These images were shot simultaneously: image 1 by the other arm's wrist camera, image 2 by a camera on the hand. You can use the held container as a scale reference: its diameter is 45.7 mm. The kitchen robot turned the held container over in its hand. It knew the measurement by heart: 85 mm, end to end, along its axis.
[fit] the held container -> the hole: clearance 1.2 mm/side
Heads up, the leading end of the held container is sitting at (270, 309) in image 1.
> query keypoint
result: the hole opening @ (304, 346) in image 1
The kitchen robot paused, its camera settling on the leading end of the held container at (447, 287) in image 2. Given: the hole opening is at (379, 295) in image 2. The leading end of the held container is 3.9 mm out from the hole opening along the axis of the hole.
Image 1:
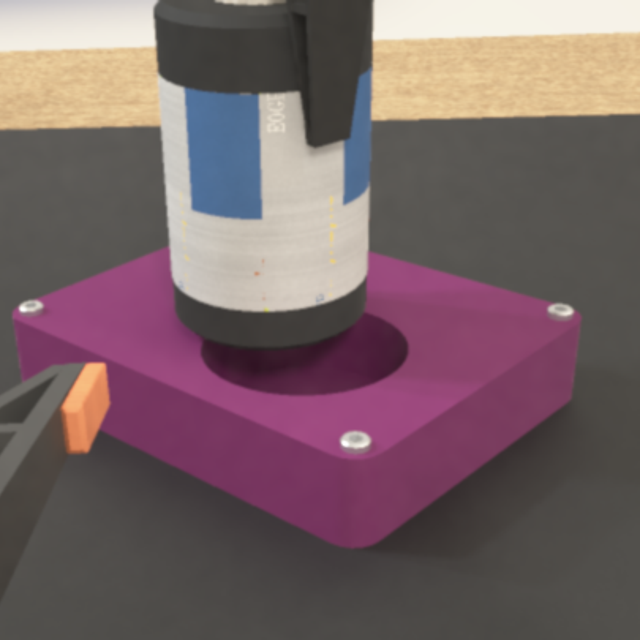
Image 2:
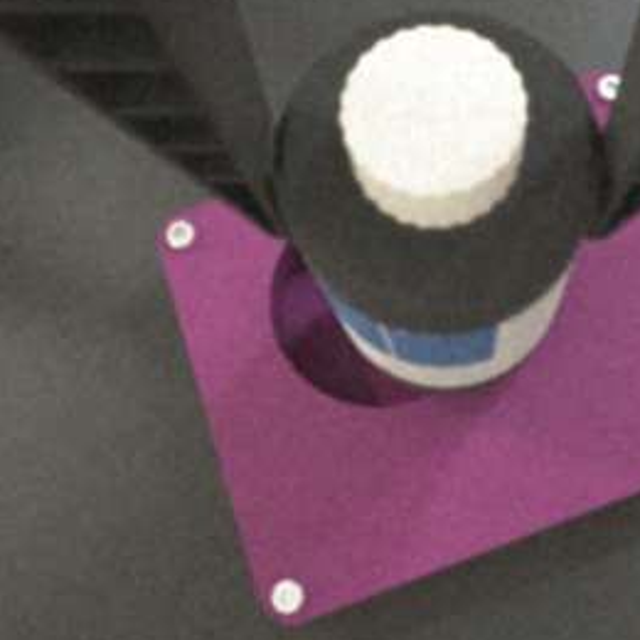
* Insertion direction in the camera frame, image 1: [0.04, 0.86, 0.50]

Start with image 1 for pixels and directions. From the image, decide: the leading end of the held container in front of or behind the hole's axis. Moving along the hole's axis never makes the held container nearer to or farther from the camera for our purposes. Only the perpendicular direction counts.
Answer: Behind

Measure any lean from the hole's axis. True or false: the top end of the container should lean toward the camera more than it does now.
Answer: False

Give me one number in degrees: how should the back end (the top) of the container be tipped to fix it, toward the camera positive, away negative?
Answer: -2°
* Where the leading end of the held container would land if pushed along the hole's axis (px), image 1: (270, 324)

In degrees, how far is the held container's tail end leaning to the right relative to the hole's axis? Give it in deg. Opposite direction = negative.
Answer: 0
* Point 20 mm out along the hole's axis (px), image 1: (303, 265)
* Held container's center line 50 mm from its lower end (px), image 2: (441, 205)
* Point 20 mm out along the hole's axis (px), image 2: (373, 271)
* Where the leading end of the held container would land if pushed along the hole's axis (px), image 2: (447, 291)
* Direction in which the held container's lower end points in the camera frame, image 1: [0.04, 0.85, 0.53]
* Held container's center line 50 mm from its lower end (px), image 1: (265, 101)

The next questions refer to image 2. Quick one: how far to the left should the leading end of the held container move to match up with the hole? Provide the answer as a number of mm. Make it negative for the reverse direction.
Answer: 14.7

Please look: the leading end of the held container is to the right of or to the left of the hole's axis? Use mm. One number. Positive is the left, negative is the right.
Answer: -14.7
